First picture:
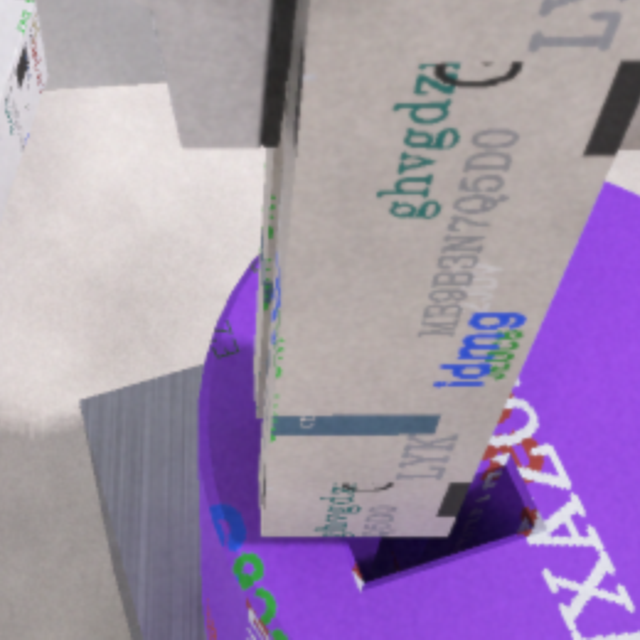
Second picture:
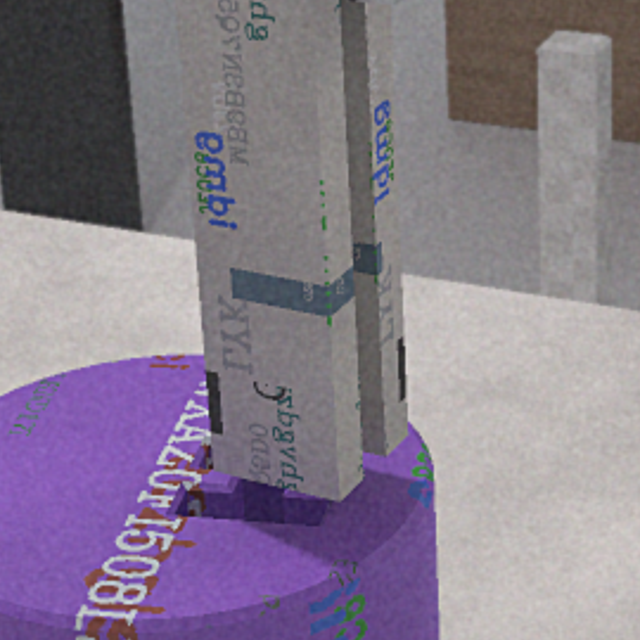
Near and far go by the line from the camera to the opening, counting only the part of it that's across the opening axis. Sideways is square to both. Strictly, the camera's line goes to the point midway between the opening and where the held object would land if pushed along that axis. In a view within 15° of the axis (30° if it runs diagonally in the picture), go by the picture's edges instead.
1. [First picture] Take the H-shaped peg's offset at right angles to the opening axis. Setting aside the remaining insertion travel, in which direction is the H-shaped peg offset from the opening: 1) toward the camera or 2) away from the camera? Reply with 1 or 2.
1
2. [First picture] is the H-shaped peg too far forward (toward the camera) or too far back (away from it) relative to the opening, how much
too far forward, 3.2 mm
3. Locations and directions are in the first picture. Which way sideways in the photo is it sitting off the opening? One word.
left
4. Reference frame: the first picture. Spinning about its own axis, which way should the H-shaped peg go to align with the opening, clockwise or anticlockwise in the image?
It should go anticlockwise.
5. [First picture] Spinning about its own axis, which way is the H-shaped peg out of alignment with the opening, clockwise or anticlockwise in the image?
It's out clockwise.
